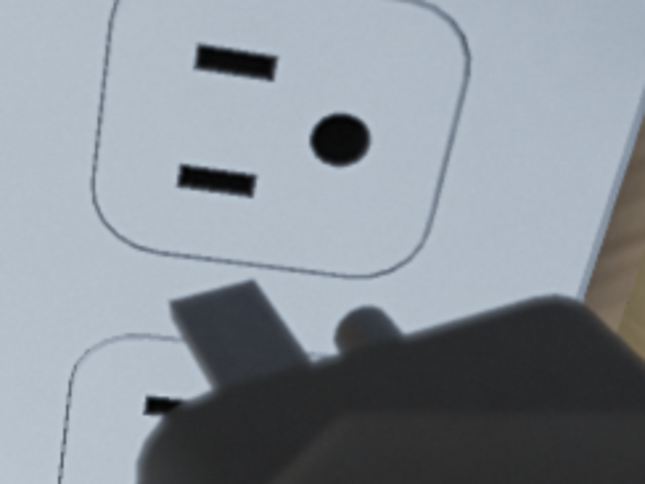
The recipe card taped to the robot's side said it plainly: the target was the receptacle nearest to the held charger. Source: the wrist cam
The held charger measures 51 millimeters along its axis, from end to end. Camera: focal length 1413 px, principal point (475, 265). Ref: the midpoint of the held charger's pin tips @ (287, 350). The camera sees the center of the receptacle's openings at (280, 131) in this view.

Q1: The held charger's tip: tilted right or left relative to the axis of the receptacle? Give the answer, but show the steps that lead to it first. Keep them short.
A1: Tip at (287, 350)
10 mm back along its center line: (336, 422)
If it were straight, that would be at (290, 435)
The difference has a component of 46.8 px right
At about 14.56 px/mm, that's 46.8 / 14.56 = 3.2 mm
Its tail end leans asin(3.2 / 10) = 19° that way, so its tip points left
Answer: Left
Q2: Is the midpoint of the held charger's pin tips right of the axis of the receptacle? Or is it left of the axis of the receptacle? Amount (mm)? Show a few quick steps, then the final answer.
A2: Tip at (287, 350), receptacle at (280, 131)
Gap along the axis ≈ 35.8 mm
Pushed straight in, it lands at (279, 131)
Its miss has a component of 1.0 px left
Scale that way ≈ 10.52 px/mm
Offset = 1.0 / 10.52 = 0.1 mm
Answer: 0.1 mm left
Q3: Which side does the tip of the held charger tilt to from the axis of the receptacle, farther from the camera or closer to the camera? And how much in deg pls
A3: 3° farther
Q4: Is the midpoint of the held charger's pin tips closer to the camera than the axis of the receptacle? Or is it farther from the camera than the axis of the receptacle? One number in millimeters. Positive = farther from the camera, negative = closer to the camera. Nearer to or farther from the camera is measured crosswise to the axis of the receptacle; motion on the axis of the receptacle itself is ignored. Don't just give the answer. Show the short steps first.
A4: Tip at (287, 350), receptacle at (280, 131)
Gap along the axis ≈ 35.8 mm
Pushed straight in, it lands at (279, 131)
Its miss has a component of 0.2 px closer to the camera
Scale that way ≈ 9.33 px/mm
Offset = 0.2 / 9.33 = 0.0 mm
Answer: 0.0
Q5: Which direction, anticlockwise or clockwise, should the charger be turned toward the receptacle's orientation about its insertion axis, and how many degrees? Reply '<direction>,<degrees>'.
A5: clockwise,14
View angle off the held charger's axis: 37°
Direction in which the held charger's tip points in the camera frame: [-0.45, -0.46, 0.77]
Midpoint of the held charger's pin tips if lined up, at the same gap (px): (288, 350)
